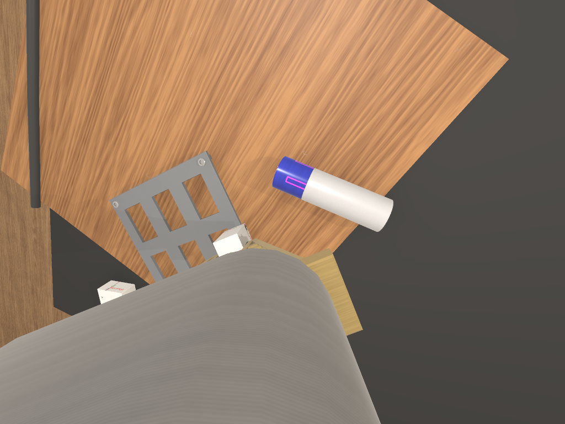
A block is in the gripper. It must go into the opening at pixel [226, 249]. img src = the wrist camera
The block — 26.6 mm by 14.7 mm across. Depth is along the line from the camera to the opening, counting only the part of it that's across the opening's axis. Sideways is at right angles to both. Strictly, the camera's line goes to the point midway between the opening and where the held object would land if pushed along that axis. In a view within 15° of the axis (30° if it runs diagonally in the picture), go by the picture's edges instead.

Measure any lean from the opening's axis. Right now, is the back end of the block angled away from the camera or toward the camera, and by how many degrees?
Toward the camera, 16 degrees
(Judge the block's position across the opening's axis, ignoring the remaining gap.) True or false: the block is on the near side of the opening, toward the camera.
True
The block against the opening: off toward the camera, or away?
toward the camera
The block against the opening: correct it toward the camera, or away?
away
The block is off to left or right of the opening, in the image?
Right
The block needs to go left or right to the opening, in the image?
Left
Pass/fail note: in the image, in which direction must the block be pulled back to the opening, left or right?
Left
